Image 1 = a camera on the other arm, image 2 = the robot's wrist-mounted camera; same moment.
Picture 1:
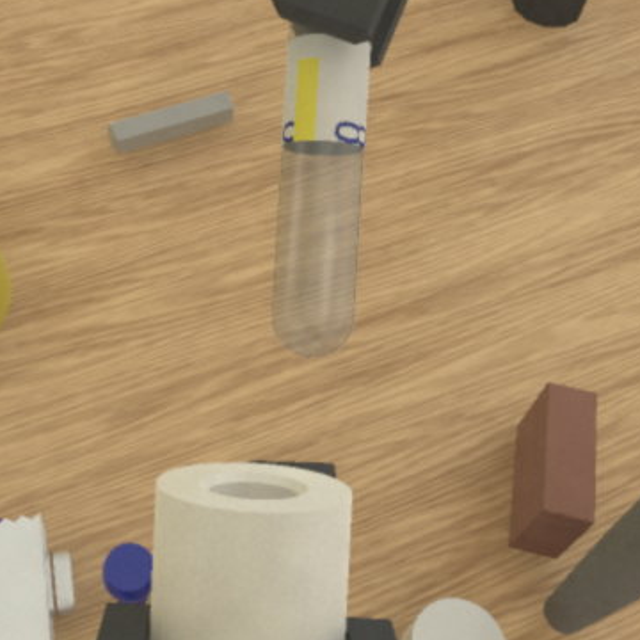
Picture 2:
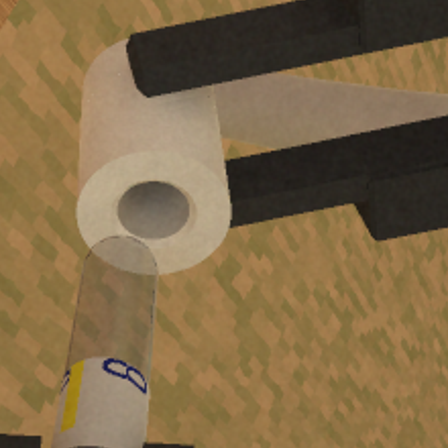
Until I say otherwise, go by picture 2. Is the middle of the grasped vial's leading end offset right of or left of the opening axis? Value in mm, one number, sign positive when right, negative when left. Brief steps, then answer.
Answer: Tip at (123, 249), opening at (153, 214)
Gap along the axis ≈ 20.4 mm
Pushed straight in, it lands at (122, 184)
Its miss has a component of 30.0 px left
Scale that way ≈ 5.02 px/mm
Offset = 30.0 / 5.02 = 6.0 mm
Final answer: -6.0
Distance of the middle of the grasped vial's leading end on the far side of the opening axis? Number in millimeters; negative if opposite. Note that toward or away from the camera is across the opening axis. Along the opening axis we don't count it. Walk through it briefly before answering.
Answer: Picture 2: tip at (123, 249), opening at (153, 214)
Picture 1: tip at (310, 357), opening at (253, 485)
Let g be the gap along the axis, d the offset away from picture 2's camera, and s the offset to the right in picture 2
s ≈ -6.0 mm
In picture 2 it looks 6.1 mm out along the axis: 0.61 g + 0.79 d + 0.02 s = 6.1
In picture 1 it looks 21.0 mm out along the axis: 0.97 g + 0.02 d - 0.24 s = 21.0
Solving: g = 20.3 mm, d = -7.8 mm
Final answer: -7.8
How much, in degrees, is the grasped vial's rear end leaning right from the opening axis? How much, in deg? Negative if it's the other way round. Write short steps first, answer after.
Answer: Tip at (123, 249)
30 mm back along its center line: (108, 369)
If it were straight, that would be at (124, 370)
The difference has a component of 16.2 px left
At about 6.3 px/mm, that's 16.2 / 6.3 = 2.6 mm
Its rear end leans asin(2.6 / 30) = 5° that way, so its tip points right
Final answer: -5
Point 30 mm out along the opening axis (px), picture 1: (261, 297)
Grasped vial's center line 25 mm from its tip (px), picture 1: (319, 205)
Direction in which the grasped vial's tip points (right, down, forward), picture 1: [-0.06, 1.00, -0.05]
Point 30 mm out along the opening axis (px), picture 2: (158, 318)
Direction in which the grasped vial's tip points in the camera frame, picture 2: [0.13, -0.49, 0.86]
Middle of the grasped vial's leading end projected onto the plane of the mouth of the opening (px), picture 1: (304, 480)
